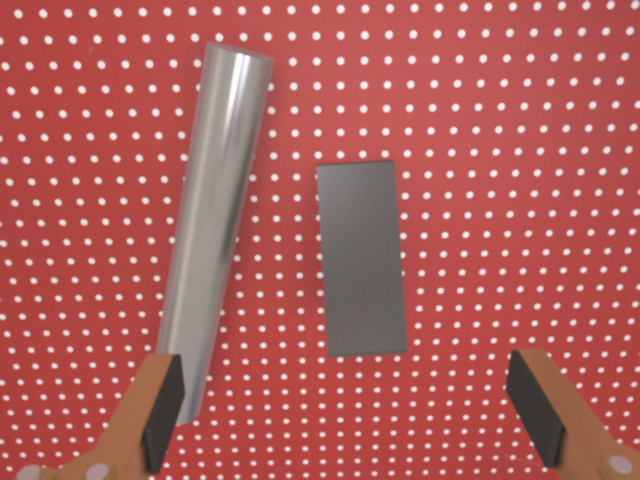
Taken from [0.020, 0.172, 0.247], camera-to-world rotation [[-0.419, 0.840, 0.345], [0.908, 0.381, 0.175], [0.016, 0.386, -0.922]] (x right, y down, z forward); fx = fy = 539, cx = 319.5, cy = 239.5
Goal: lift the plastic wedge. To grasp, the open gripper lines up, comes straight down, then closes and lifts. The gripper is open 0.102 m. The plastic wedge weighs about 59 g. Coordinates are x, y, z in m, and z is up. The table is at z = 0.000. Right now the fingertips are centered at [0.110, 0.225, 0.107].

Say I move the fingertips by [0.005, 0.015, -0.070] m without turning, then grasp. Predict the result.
The fingers miss it, and close on air.

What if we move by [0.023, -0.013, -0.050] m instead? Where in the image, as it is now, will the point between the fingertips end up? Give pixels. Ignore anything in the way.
[285, 328]

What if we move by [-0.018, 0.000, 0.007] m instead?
[374, 339]

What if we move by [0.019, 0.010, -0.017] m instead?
[345, 391]

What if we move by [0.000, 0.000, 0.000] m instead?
[346, 371]
